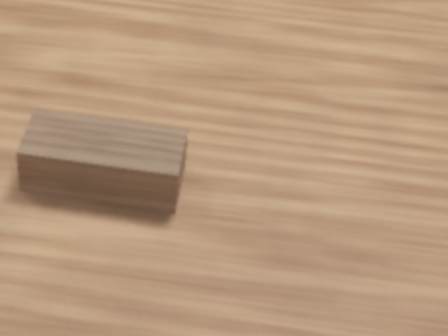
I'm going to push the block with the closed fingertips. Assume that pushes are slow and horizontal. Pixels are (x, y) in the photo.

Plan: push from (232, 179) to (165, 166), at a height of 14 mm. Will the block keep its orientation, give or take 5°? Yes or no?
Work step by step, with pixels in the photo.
In the photo, it goes mostly left.
The center of mass is at (103, 159). Projected to the push's height, it's at (103, 154).
The push's line passes through the center of mass.
Pushing left, through the center of mass, slides it with almost no turn.
Answer: Yes
